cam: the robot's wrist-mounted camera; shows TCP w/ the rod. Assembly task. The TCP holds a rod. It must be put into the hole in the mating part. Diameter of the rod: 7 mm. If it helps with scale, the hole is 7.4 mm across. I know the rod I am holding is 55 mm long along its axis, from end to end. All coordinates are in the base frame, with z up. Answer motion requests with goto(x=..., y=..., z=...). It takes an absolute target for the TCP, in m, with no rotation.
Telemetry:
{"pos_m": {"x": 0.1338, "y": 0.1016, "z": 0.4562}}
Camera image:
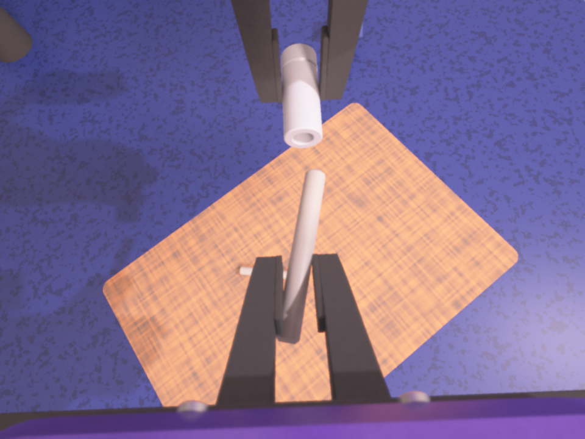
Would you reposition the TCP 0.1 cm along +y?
goto(x=0.1338, y=0.1026, z=0.4562)
